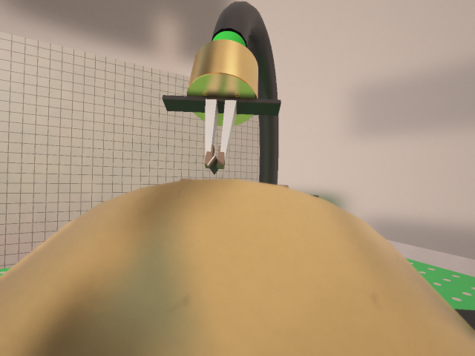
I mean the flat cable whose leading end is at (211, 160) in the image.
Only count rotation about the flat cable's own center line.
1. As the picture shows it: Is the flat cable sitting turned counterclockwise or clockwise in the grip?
clockwise
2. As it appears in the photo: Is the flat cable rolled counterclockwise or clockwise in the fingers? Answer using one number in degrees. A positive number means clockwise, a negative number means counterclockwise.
+31.9
